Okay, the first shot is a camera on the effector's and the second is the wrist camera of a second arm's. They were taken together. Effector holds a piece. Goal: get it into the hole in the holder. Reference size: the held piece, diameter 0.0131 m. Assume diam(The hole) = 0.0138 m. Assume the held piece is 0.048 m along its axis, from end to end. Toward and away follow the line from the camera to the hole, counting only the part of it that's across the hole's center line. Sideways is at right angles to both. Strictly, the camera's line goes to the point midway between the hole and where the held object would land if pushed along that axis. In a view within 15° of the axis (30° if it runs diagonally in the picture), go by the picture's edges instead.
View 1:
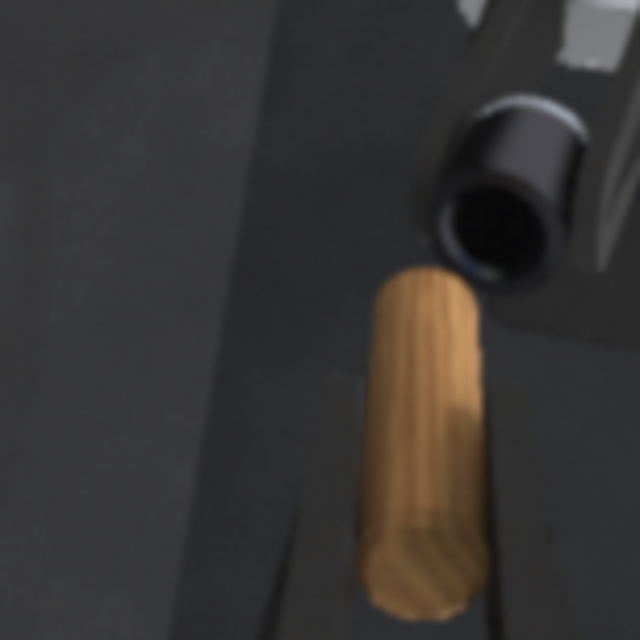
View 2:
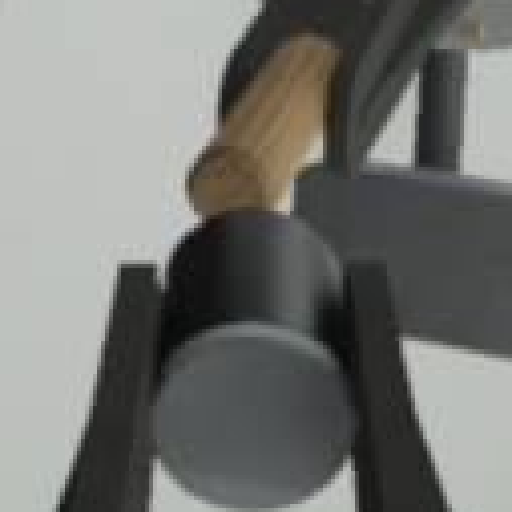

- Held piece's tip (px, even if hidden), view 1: (425, 309)
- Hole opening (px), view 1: (493, 233)
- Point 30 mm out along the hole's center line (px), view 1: (434, 355)
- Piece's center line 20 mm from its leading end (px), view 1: (423, 400)
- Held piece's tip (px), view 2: (228, 195)
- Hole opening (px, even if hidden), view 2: (251, 286)
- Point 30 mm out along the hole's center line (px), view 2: (250, 158)
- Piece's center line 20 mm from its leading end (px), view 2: (267, 136)
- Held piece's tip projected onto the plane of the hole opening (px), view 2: (225, 302)
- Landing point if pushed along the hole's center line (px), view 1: (473, 216)

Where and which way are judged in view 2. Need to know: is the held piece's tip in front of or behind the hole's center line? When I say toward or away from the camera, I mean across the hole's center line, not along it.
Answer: Behind

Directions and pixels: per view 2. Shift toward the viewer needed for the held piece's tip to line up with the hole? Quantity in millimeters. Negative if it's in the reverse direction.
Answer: 2.3

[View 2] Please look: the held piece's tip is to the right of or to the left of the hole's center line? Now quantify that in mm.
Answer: Left, 3.0 mm

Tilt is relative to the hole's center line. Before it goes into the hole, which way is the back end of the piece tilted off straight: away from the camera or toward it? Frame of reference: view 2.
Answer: The back end is tilted 4° away from the camera.

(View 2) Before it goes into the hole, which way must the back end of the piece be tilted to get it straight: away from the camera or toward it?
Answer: The back end must be tilted 4° toward the camera.

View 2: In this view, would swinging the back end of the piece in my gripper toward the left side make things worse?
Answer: No

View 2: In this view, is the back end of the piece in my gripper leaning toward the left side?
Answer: No
